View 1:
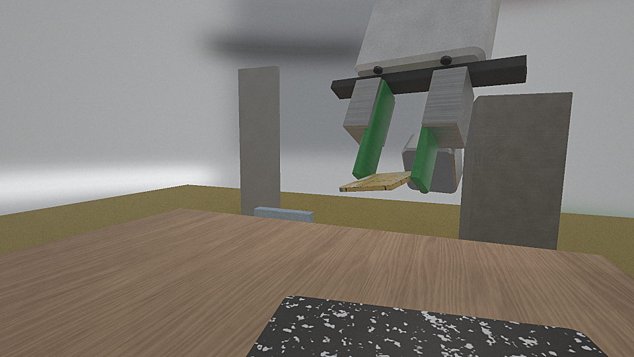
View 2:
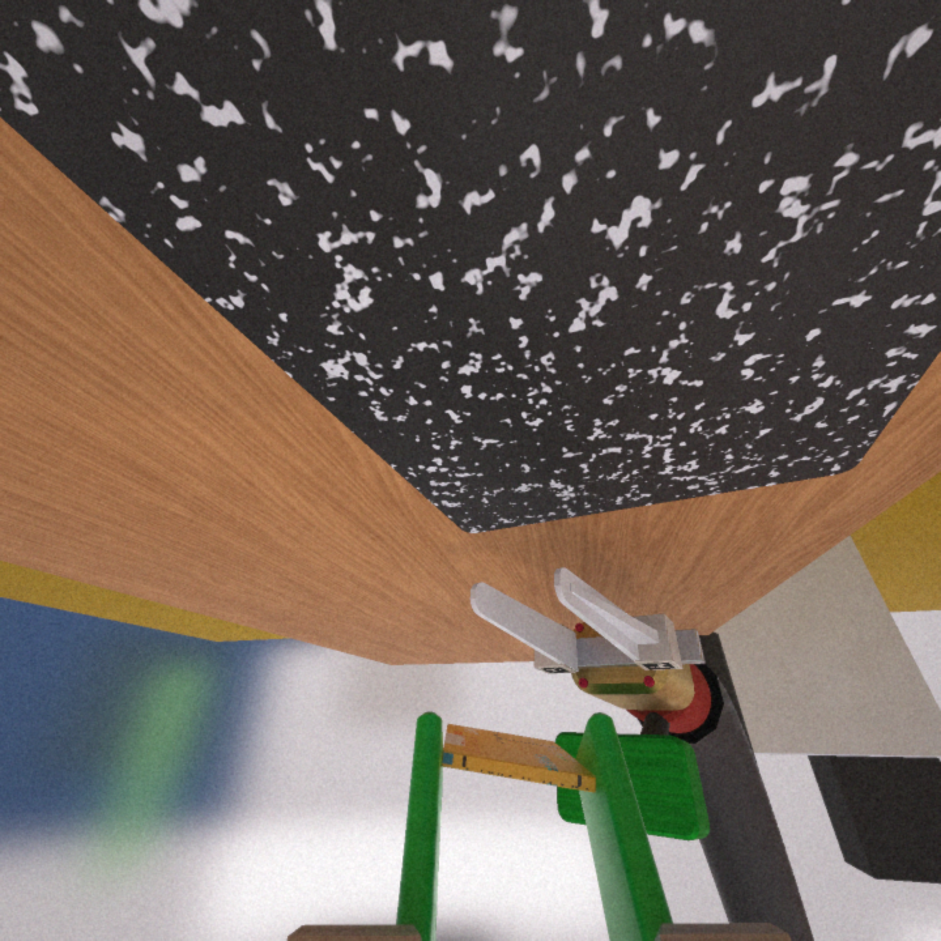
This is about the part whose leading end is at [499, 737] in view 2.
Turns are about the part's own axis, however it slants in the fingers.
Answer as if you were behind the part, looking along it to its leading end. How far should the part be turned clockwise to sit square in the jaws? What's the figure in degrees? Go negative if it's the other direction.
-8.0

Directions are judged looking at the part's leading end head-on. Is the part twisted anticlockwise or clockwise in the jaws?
Anticlockwise
